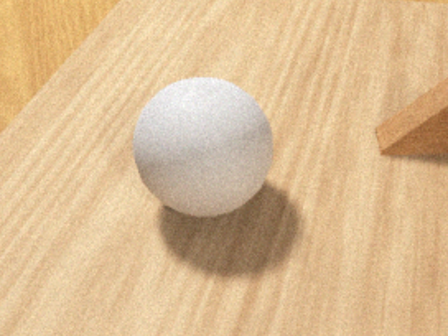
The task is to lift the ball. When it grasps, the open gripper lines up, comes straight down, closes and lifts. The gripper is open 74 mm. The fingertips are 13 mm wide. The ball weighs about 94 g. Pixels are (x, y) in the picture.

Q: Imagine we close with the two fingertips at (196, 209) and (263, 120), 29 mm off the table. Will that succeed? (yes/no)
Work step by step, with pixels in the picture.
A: Way in: clear.
The fingers overlap it by 36 mm from their tips.
Width at the pads: 63 mm
Once gripped, the pads press on it about 20° from head-on.
Weight: about 94 g
Center of mass: (204, 147), 15 mm horizontally from the middle of where it's gripped
The pads can hold that.
Answer: yes
